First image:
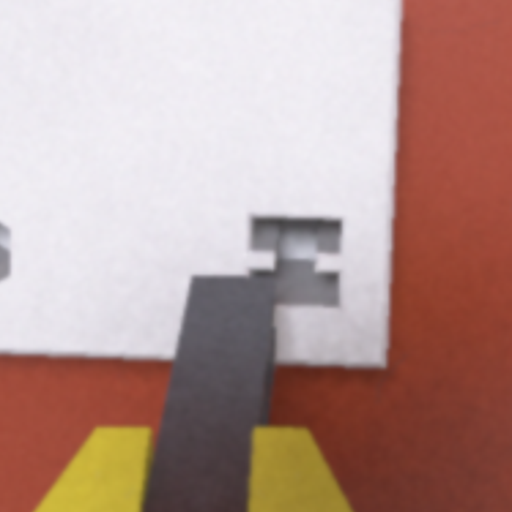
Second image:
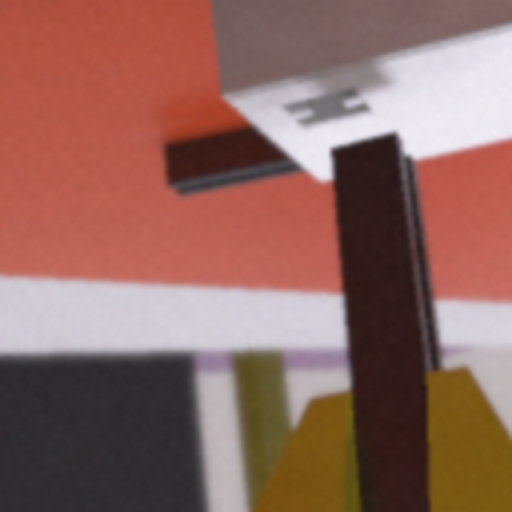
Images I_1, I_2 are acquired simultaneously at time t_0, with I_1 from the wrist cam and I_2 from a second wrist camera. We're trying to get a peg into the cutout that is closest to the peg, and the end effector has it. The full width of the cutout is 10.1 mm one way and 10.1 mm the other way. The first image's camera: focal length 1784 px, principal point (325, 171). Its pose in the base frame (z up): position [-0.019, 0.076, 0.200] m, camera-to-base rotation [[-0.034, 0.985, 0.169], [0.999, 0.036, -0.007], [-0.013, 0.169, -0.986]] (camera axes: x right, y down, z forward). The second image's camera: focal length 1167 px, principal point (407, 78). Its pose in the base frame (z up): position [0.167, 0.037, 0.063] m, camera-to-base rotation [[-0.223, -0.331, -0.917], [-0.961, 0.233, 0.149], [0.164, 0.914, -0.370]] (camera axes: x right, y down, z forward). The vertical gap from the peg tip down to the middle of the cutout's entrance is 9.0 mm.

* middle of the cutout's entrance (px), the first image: (294, 262)
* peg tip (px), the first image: (234, 312)
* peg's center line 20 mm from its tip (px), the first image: (219, 410)
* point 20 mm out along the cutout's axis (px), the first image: (288, 306)
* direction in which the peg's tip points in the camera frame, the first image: [0.02, -0.40, 0.92]
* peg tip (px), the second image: (373, 155)
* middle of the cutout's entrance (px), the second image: (327, 109)
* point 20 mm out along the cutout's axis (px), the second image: (349, 254)
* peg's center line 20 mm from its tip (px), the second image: (389, 299)
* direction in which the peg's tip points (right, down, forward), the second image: [-0.11, -0.81, 0.58]
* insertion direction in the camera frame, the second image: [-0.16, -0.91, 0.37]
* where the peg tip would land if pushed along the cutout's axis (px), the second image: (363, 90)
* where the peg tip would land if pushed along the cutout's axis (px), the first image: (239, 292)
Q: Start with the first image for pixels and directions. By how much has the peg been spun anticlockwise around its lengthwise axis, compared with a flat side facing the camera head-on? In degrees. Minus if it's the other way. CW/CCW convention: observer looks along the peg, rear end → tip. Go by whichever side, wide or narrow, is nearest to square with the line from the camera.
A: 9
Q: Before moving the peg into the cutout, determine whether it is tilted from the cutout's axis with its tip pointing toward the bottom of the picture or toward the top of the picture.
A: up
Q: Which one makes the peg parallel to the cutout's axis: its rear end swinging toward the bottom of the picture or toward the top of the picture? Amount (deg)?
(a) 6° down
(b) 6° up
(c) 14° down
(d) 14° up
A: d
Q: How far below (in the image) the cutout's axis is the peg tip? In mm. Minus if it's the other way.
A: 3.4
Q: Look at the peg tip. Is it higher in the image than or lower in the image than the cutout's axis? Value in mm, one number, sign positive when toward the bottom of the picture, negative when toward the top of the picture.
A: 3.4
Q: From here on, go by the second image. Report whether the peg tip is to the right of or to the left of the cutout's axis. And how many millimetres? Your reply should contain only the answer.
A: 5.1 mm right
